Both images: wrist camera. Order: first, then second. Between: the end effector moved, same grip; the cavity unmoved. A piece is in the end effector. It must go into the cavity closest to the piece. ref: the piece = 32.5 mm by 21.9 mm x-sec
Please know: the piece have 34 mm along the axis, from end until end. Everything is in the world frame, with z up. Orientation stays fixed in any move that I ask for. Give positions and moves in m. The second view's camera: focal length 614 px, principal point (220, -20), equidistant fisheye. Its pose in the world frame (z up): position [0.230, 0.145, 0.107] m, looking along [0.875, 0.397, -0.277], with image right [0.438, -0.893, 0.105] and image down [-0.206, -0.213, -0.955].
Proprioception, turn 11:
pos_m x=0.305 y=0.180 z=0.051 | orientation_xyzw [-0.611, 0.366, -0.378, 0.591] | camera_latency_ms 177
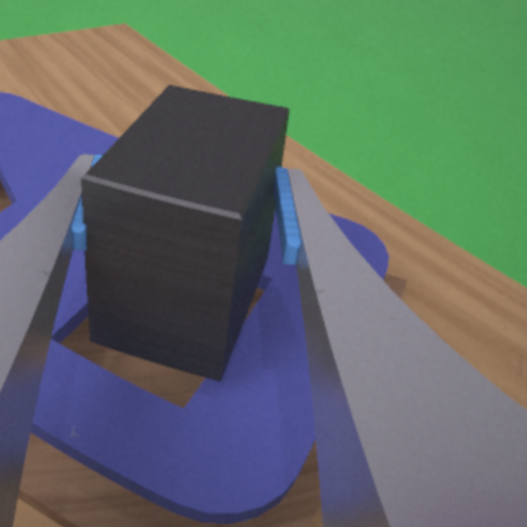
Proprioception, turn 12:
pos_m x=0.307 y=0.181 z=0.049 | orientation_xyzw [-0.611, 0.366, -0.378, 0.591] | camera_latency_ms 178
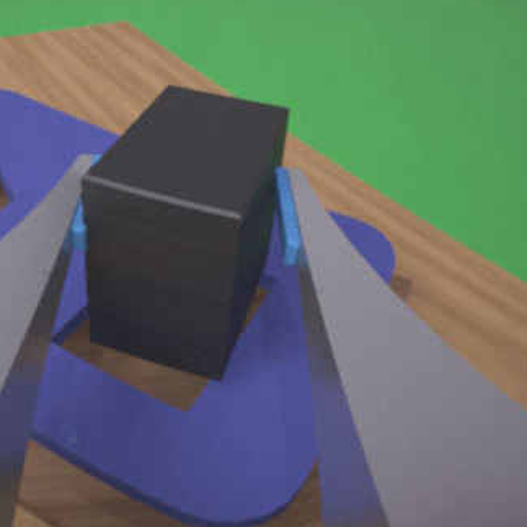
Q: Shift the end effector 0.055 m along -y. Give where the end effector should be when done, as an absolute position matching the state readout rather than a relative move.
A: x=0.307 y=0.126 z=0.049

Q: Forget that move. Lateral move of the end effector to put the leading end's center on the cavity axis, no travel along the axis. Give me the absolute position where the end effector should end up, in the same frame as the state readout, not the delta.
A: x=0.305 y=0.183 z=0.049
